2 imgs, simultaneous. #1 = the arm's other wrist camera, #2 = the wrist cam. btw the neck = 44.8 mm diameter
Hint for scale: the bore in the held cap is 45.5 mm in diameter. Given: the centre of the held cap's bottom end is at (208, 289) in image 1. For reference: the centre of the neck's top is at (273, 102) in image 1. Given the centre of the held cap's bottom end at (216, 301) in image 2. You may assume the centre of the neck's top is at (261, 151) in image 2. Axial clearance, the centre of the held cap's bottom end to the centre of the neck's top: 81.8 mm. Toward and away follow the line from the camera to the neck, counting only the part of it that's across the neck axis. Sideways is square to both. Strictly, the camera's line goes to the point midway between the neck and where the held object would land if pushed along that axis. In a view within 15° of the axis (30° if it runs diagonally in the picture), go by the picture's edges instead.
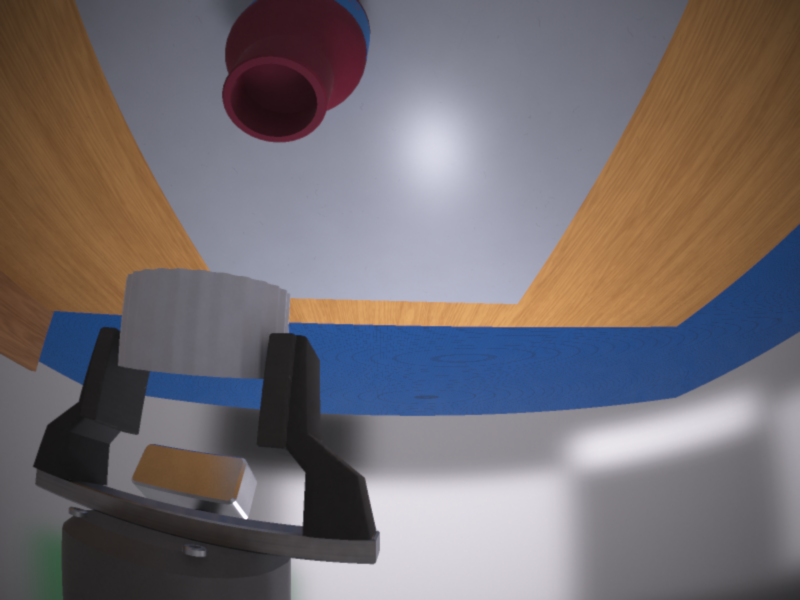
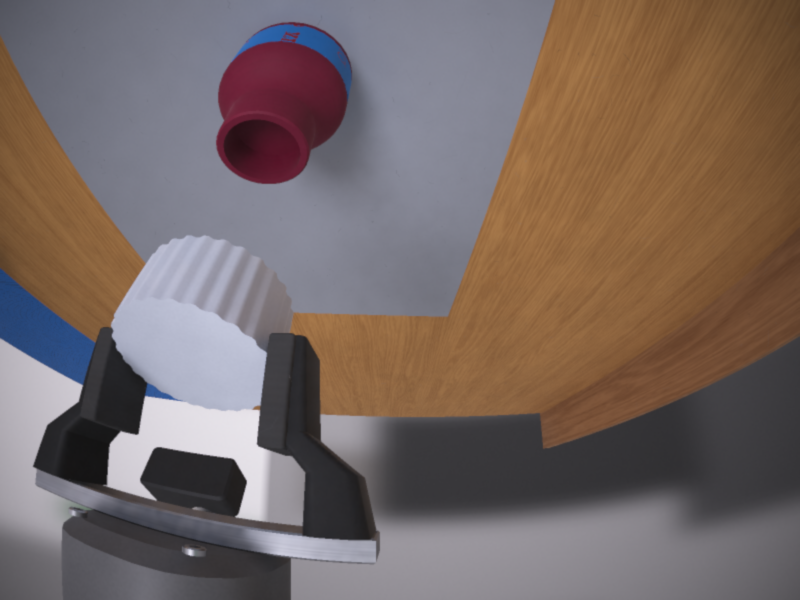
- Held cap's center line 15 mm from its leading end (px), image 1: (203, 340)
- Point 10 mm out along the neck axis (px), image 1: (267, 116)
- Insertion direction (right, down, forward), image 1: [0.00, -0.88, 0.47]
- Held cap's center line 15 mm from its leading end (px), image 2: (201, 338)
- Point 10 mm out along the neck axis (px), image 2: (256, 166)
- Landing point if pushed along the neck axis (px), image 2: (267, 134)
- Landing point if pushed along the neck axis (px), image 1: (265, 121)
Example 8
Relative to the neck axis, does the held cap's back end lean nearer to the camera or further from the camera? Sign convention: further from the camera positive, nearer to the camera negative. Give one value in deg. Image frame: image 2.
-16
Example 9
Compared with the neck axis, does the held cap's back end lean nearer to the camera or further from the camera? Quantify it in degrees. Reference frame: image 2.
16° nearer
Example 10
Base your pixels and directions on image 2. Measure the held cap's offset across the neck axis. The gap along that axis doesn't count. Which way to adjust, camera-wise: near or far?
Far.
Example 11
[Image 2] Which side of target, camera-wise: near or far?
Near.
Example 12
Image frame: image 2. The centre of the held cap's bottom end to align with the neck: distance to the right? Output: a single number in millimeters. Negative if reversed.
-0.2
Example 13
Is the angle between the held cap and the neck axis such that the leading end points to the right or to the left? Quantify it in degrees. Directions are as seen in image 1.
9° left
